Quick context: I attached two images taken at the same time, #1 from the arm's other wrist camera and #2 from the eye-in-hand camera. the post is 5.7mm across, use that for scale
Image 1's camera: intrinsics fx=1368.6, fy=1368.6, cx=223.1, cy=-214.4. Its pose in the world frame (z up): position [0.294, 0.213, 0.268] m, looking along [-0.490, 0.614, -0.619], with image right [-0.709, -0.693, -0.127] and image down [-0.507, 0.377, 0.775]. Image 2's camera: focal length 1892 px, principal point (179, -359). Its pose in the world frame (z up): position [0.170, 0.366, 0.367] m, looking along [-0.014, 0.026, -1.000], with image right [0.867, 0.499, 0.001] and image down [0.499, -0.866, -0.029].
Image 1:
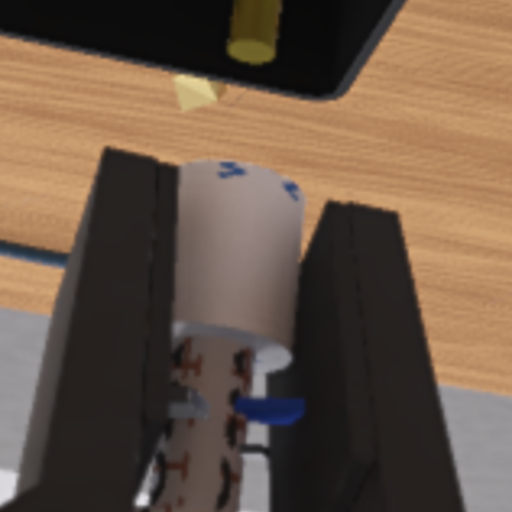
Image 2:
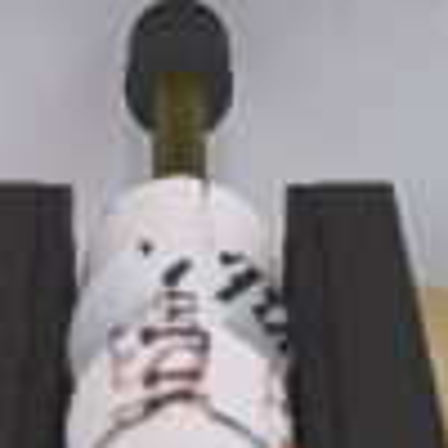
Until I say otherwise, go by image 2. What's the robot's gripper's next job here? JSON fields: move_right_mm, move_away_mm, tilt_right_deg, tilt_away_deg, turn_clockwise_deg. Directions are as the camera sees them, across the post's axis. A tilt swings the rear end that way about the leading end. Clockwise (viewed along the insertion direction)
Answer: {"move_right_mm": 0.0, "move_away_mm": 0.0, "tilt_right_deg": 0, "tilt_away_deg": 0, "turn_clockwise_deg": 0}
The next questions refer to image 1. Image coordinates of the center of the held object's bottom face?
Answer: (233, 189)
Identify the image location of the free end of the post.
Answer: (251, 51)
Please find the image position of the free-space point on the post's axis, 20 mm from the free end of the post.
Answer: (230, 211)
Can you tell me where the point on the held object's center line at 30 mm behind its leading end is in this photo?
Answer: (196, 478)
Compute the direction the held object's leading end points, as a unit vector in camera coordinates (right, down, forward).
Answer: [0.13, -0.78, 0.62]
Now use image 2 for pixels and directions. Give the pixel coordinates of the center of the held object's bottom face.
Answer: (179, 275)
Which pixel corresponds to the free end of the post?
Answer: (179, 217)
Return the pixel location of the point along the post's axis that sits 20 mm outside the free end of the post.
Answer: (179, 284)
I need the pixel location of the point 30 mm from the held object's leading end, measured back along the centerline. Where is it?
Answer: (179, 410)
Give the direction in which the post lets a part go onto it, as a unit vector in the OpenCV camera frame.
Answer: [0.00, 0.03, 1.00]
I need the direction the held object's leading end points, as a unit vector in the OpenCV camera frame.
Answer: [0.00, 0.03, 1.00]
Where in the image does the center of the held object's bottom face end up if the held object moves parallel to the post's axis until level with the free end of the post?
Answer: (179, 218)
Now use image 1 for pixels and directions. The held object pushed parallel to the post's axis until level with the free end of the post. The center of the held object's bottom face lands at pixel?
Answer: (251, 51)
